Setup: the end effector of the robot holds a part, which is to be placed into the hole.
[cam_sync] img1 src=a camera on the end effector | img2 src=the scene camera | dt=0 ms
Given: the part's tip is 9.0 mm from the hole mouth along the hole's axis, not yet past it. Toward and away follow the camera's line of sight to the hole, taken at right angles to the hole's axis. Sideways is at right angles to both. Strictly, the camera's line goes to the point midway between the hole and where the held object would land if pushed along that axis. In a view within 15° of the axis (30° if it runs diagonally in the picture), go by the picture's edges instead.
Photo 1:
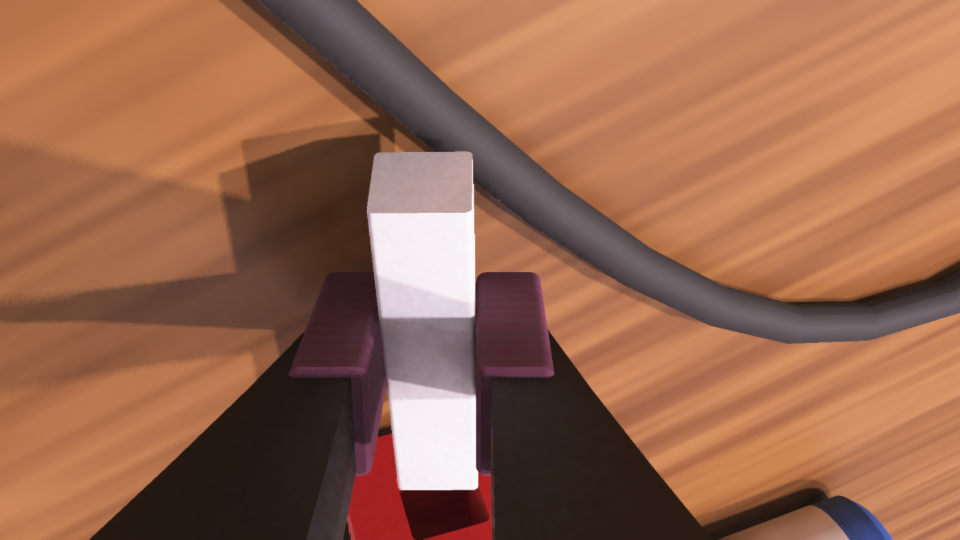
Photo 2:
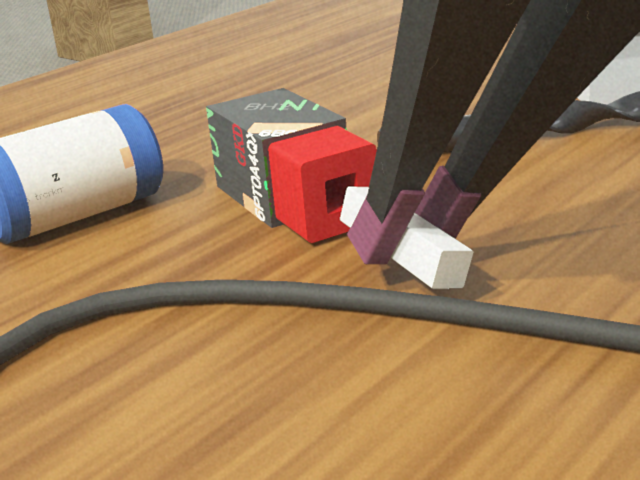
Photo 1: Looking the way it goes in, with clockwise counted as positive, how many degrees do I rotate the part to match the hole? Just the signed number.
-17
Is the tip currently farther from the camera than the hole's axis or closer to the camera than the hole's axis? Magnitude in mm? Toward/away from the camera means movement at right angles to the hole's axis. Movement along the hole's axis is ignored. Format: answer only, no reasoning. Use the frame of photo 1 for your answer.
farther, 0.2 mm
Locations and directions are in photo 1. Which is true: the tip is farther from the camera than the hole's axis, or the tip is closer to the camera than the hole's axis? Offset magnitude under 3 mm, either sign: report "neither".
neither
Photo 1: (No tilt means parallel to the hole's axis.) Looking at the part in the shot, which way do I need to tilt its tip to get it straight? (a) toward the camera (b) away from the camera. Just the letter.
b
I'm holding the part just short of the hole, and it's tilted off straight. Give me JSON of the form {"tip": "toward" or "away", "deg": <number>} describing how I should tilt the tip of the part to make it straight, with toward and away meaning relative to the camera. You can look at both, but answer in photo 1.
{"tip": "away", "deg": 2}
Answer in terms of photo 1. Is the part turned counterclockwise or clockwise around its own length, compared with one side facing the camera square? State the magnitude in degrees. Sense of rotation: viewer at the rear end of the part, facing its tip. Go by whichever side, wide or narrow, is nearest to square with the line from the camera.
clockwise, 5°
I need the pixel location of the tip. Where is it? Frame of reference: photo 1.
[439, 457]
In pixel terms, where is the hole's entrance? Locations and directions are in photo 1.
[441, 498]
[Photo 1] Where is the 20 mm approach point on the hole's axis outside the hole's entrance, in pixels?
[436, 403]
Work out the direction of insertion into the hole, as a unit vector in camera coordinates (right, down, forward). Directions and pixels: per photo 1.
[0.01, 0.72, 0.70]
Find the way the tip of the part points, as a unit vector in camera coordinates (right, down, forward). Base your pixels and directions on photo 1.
[0.01, 0.74, 0.67]
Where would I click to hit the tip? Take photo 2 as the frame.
[358, 204]
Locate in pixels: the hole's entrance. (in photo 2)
[341, 193]
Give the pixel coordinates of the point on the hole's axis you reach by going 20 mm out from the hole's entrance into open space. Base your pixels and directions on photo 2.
[380, 217]
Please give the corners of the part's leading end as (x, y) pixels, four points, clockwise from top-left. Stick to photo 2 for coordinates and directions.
[347, 186], [377, 188], [369, 221], [339, 220]
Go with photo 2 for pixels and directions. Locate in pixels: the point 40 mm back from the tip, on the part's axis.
[445, 264]
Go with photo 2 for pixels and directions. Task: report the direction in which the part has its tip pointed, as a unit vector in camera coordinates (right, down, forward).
[-0.48, -0.39, 0.78]
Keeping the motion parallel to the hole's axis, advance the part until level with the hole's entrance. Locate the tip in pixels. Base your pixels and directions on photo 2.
[342, 194]
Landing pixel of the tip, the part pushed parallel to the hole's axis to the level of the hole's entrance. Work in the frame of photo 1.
[441, 497]
